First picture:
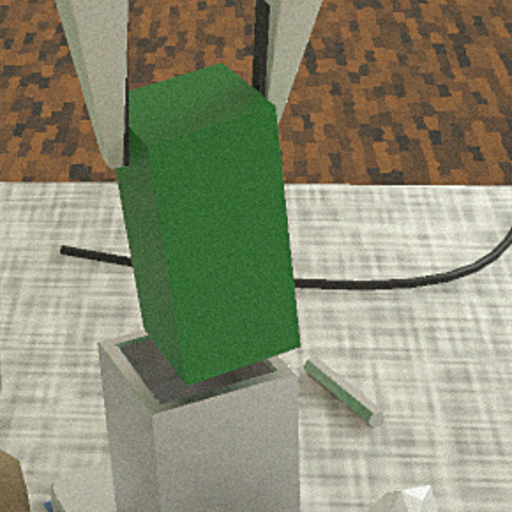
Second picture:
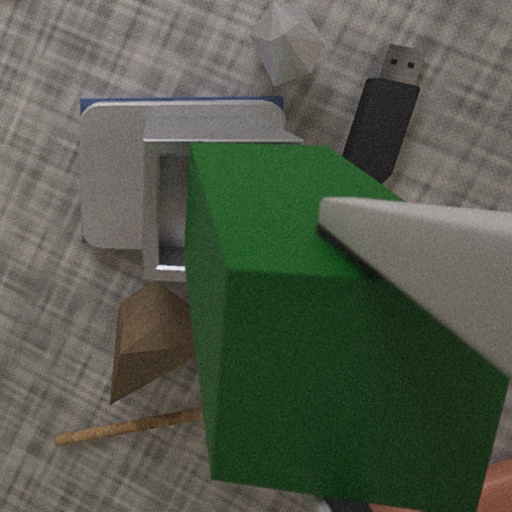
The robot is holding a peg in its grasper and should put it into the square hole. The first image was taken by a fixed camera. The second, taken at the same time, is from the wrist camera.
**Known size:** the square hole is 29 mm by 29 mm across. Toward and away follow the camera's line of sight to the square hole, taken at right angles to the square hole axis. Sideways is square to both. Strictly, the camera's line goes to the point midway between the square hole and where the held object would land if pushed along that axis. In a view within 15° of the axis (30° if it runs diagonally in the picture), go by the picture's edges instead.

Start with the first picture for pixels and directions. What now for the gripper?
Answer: Swing the peg's back end 4 degrees right, pivoting on its leading end. Move the peg 6.5 mm left and 3.9 mm farther from the camera. Then slide it straight in.
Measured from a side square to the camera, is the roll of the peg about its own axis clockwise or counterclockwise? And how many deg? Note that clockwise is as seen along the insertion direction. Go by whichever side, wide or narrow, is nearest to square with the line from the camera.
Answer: 18 degrees counterclockwise
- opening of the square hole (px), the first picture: [194, 357]
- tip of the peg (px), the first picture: [220, 337]
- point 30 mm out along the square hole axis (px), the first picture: [186, 248]
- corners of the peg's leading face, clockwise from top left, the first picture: [143, 328], [251, 292], [301, 347], [186, 386]
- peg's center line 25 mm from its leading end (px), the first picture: [207, 246]
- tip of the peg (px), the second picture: [251, 205]
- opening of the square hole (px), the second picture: [219, 214]
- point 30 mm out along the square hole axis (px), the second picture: [239, 261]
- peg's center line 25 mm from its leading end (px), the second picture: [277, 253]
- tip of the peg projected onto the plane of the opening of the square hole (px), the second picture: [245, 196]
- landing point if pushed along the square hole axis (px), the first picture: [221, 363]
